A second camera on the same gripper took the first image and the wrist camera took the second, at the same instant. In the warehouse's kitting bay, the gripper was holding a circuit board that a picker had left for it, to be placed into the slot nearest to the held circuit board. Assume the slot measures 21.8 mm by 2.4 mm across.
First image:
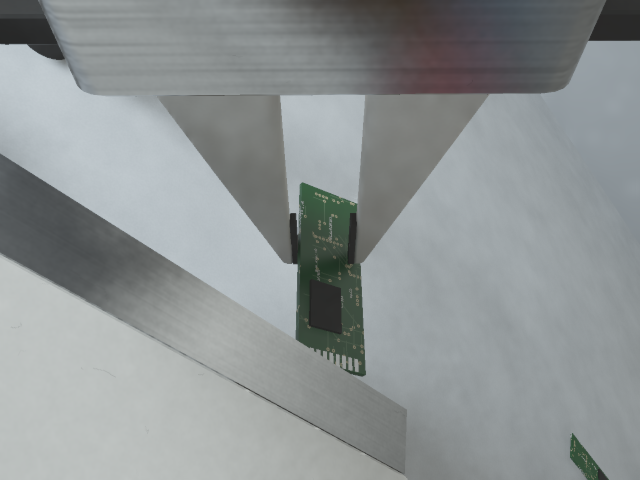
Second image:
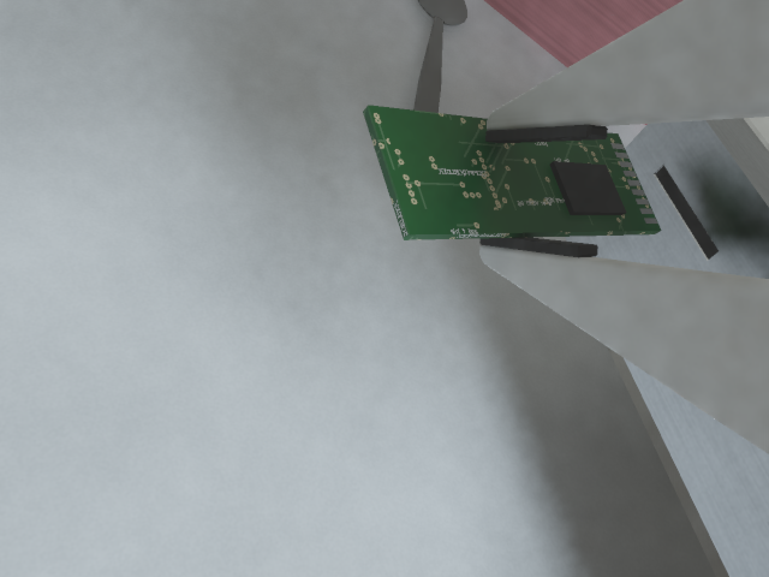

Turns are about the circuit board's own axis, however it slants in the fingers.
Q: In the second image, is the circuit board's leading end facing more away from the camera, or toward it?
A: away

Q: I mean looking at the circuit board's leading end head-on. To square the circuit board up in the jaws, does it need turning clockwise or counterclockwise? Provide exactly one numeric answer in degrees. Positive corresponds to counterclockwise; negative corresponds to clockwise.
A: 32

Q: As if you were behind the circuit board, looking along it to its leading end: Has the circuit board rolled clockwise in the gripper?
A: no
